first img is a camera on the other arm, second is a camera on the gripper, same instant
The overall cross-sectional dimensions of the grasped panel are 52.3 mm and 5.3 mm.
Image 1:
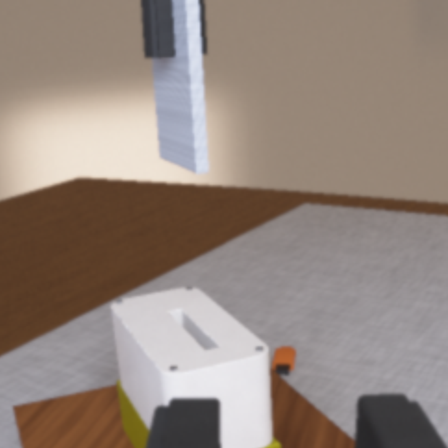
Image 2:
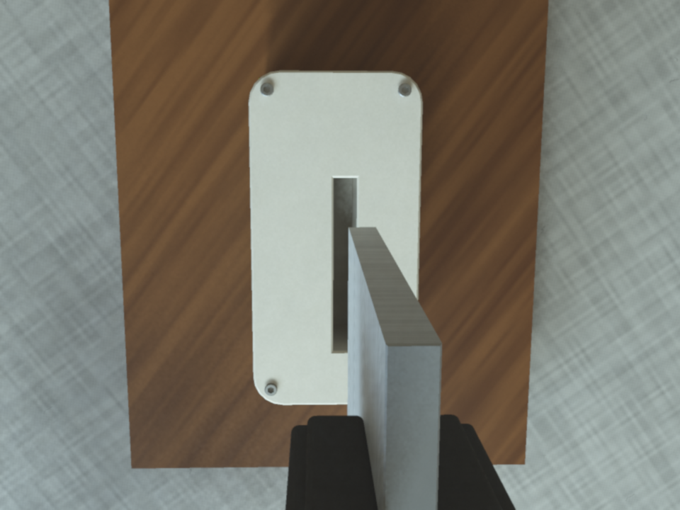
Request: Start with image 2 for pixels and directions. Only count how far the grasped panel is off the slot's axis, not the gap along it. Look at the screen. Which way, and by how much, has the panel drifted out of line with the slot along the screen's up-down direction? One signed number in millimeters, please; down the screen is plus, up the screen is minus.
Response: +3 mm
